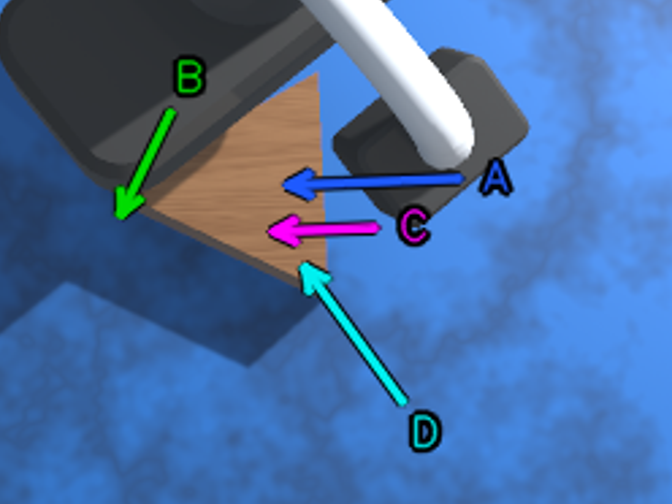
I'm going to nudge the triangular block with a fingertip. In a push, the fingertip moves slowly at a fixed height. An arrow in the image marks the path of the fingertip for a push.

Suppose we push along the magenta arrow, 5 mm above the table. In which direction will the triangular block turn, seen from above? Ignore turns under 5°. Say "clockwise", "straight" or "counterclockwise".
clockwise
